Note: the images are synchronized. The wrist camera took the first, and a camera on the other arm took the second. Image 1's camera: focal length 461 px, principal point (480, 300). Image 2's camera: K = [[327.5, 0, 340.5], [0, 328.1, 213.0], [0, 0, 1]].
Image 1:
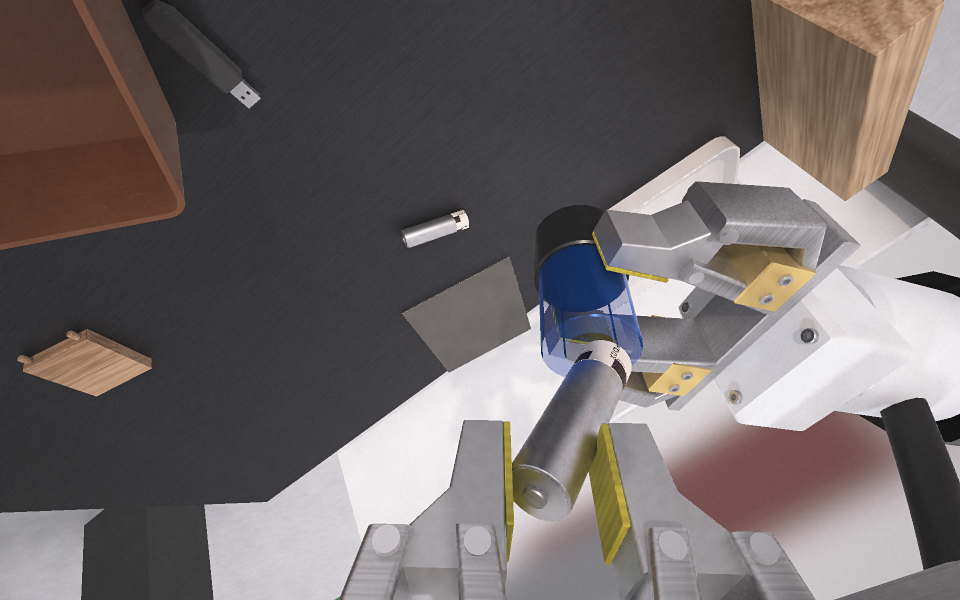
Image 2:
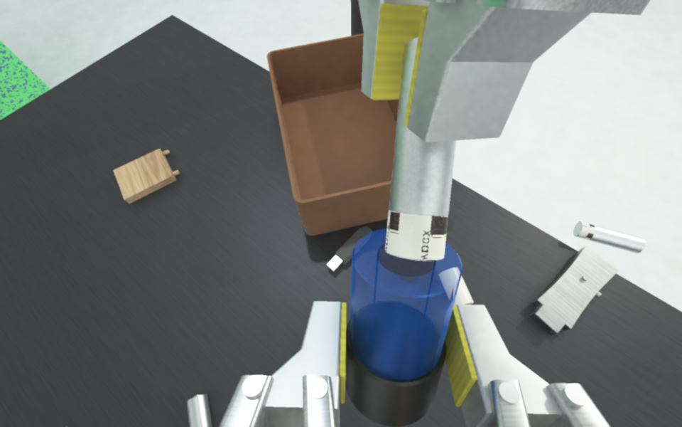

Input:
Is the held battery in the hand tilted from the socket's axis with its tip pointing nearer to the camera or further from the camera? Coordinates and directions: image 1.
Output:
further
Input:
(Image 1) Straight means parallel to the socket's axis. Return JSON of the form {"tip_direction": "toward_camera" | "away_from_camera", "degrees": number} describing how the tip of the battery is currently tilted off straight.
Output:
{"tip_direction": "away_from_camera", "degrees": 19}
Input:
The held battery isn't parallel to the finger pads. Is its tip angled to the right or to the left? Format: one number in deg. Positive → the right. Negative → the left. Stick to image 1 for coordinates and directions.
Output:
28
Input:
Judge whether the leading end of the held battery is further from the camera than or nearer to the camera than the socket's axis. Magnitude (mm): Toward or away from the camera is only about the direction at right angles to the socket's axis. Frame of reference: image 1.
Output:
further, 1.2 mm
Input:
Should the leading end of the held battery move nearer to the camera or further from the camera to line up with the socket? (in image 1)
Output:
nearer
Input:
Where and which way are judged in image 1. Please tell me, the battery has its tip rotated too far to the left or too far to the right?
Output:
Too far to the right.
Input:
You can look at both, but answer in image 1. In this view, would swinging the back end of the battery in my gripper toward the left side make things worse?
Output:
Yes
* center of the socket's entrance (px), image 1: (591, 351)
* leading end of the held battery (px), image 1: (605, 361)
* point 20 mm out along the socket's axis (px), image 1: (599, 410)
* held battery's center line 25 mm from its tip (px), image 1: (577, 416)
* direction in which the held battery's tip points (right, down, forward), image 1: [0.48, -0.42, 0.77]
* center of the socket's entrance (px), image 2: (406, 256)
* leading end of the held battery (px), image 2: (413, 254)
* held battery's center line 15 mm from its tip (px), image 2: (419, 194)
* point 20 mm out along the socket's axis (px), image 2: (415, 188)
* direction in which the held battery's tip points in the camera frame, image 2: [-0.08, 0.99, 0.07]
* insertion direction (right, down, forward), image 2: [-0.01, 0.85, 0.52]
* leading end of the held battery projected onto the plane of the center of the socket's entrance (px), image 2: (412, 265)
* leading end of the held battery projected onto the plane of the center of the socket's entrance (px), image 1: (604, 352)
